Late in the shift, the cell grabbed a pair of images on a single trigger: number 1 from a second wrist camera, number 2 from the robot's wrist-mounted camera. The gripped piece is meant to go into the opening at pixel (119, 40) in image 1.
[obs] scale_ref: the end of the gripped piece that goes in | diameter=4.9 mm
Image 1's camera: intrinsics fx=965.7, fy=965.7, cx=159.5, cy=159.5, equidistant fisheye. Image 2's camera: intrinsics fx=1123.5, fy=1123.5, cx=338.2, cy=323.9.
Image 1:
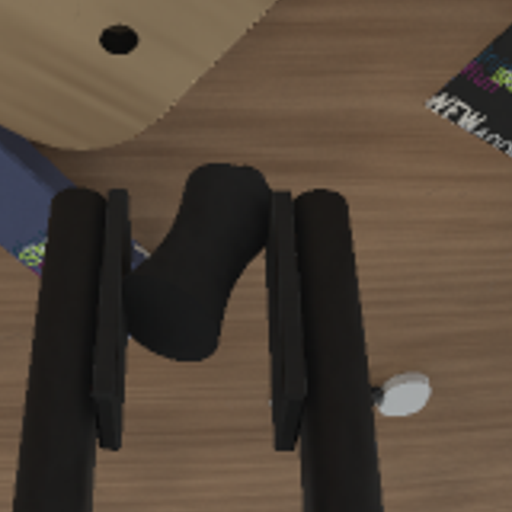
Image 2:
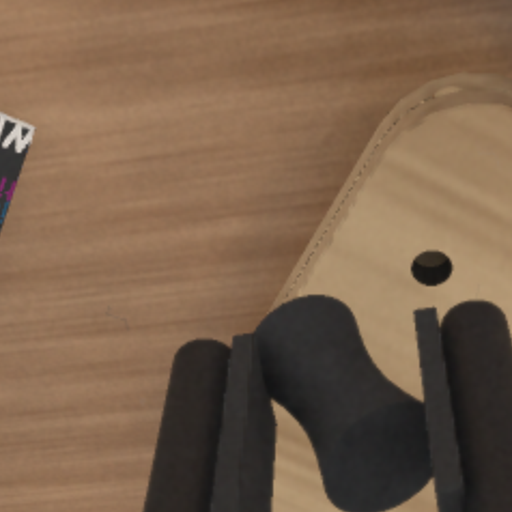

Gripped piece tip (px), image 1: [249, 179]
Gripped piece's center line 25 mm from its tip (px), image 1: [169, 310]
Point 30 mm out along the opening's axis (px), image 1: [115, 197]
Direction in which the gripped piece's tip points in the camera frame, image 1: [0.43, -0.59, 0.68]
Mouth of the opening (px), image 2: [431, 268]
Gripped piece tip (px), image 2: [283, 322]
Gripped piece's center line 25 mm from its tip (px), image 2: [379, 449]
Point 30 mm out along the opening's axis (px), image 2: [440, 406]
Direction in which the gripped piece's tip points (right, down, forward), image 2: [-0.42, -0.51, 0.75]
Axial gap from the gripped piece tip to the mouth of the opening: 20.7 mm
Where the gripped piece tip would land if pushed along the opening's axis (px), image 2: [295, 235]
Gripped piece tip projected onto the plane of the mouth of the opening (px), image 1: [238, 77]

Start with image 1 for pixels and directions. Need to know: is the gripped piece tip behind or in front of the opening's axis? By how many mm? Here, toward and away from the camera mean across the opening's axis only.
Behind, 8.1 mm

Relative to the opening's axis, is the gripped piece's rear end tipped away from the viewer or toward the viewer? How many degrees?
Toward, 6°

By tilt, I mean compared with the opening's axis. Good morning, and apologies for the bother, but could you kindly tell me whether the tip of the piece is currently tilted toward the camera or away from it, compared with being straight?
Away

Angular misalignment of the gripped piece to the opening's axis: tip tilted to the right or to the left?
Right
